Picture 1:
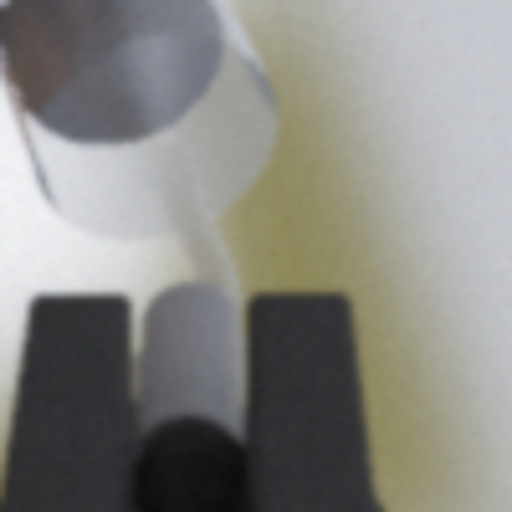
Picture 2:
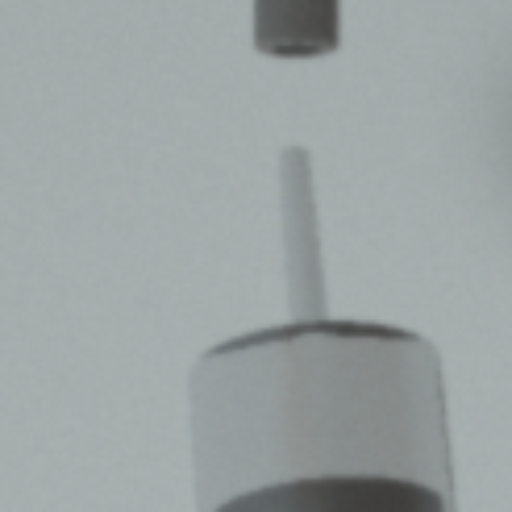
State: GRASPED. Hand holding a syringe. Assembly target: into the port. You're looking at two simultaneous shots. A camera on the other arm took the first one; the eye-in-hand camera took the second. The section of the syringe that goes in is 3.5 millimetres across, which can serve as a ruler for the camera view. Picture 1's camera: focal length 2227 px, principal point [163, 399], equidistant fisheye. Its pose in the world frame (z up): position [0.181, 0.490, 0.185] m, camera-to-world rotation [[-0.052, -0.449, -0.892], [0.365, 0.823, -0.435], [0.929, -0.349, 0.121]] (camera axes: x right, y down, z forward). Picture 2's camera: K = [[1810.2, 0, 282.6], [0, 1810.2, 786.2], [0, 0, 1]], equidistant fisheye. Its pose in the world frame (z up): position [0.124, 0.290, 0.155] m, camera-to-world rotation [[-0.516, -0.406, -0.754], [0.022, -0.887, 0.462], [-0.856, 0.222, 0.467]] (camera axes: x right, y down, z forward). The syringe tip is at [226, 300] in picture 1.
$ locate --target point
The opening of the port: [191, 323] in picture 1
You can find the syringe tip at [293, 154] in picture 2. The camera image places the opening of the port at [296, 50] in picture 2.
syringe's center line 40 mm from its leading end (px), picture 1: [103, 23]
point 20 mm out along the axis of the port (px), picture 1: [192, 206]
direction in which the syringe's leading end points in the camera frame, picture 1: [0.26, 0.66, -0.70]
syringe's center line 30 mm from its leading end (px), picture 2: [322, 468]
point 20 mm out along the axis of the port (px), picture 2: [299, 274]
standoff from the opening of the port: 9 mm
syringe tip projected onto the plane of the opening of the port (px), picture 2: [292, 59]
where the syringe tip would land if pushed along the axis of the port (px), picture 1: [227, 355]
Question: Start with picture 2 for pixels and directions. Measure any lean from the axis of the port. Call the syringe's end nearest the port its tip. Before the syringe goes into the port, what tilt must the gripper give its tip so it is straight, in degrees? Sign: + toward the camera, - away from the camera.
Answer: +20°
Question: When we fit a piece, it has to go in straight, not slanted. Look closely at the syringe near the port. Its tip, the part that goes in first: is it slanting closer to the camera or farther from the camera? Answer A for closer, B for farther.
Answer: B
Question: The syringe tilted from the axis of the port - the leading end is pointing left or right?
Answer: left
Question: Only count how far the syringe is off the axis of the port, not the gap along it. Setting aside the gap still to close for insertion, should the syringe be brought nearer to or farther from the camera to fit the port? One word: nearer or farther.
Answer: nearer
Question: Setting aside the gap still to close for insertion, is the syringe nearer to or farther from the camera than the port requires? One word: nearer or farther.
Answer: farther
